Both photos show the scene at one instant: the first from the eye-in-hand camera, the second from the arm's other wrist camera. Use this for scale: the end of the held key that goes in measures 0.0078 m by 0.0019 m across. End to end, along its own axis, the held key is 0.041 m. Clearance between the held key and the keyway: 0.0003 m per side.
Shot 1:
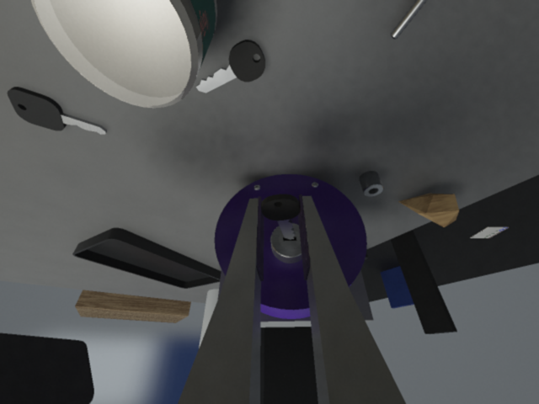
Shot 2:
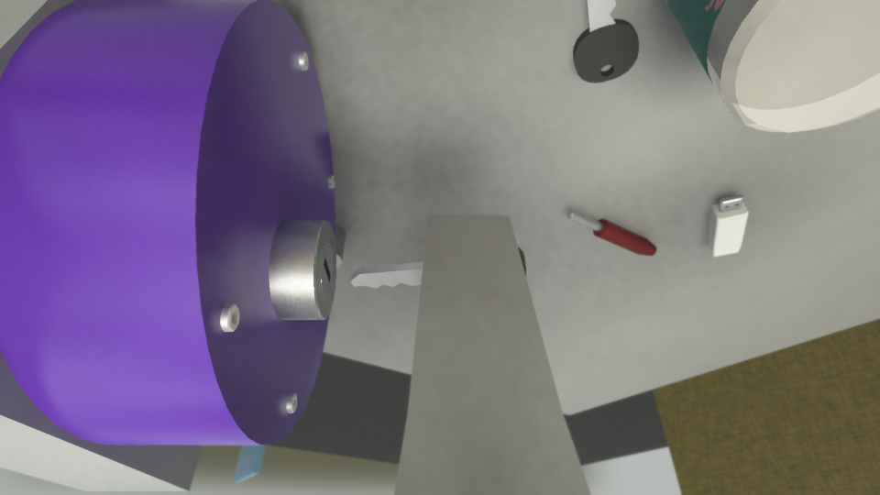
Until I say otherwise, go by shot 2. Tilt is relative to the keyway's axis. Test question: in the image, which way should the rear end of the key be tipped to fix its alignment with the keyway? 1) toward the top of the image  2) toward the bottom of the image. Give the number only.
2
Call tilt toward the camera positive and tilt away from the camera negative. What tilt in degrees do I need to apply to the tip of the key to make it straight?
+9°
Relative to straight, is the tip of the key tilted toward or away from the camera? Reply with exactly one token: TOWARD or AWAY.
AWAY
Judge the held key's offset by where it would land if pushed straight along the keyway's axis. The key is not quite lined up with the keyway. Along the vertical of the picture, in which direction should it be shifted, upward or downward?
Upward
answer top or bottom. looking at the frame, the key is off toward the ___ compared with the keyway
bottom
